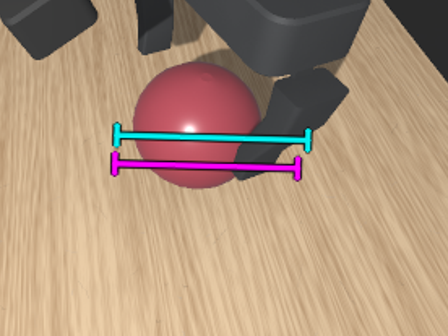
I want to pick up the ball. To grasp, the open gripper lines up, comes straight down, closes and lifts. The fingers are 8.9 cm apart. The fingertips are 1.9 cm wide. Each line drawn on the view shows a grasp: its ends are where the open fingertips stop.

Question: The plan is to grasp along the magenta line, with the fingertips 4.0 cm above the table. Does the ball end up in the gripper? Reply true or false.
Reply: false
